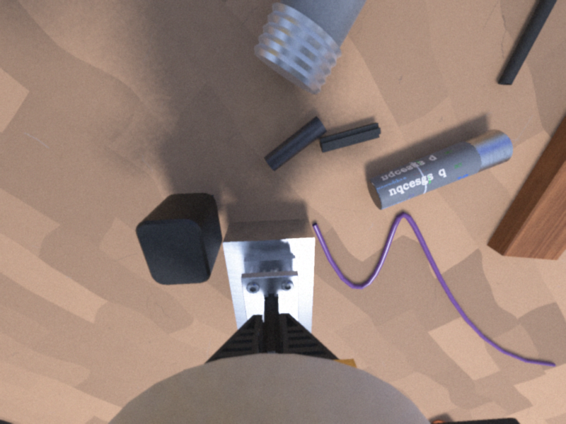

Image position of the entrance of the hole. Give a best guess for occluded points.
(271, 296)
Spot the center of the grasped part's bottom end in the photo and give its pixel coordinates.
(271, 298)
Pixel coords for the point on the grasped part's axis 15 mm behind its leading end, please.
(271, 324)
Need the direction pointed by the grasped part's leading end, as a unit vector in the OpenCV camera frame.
[-0.04, -0.44, 0.90]
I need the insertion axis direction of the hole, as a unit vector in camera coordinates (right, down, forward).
[-0.04, -0.44, 0.90]
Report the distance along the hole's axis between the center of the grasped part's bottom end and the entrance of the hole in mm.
0.2 mm
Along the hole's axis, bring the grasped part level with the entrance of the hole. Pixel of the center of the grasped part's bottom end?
(271, 298)
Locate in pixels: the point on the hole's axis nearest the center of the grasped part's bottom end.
(271, 296)
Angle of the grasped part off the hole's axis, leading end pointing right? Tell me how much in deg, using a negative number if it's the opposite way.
0
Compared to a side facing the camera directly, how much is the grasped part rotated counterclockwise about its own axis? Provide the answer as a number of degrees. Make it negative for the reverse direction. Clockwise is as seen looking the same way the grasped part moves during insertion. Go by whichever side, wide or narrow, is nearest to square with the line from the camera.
3
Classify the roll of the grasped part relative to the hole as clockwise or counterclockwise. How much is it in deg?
0°
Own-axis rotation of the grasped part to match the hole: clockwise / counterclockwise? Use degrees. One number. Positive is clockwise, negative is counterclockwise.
0
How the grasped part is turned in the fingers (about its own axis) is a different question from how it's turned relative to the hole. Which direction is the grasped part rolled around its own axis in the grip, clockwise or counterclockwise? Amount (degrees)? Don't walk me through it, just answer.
0°
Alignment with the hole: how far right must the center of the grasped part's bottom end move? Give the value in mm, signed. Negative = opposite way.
-0.1
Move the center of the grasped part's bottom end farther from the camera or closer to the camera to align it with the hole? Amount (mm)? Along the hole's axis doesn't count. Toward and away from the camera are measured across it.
1.4 mm closer
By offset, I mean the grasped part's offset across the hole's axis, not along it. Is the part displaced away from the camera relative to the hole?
Yes
